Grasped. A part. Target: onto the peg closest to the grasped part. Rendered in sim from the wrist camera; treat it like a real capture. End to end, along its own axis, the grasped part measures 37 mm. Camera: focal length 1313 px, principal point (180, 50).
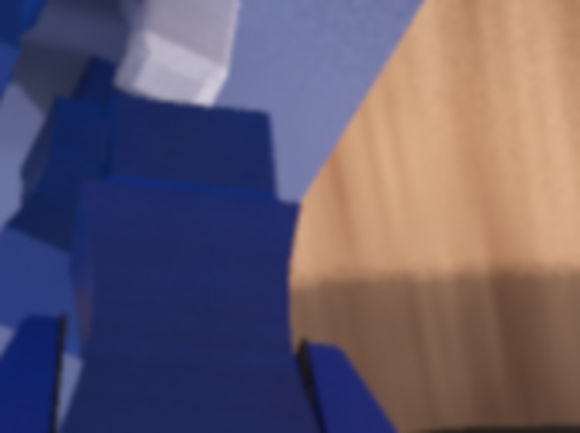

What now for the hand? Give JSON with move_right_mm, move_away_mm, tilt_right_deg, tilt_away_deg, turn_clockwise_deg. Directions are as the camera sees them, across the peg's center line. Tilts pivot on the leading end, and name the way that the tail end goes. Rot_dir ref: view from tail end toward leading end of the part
{"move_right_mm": -2.7, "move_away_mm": -0.7, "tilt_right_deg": -8, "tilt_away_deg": -8, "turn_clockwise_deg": 16}
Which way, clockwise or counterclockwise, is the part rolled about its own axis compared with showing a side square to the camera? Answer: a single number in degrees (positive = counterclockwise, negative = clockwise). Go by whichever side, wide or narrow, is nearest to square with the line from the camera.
-9
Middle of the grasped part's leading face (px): (182, 152)
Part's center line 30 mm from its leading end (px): (183, 415)
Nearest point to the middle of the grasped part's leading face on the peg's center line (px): (155, 138)
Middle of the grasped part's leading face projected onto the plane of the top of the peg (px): (193, 98)
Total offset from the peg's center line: 2.8 mm
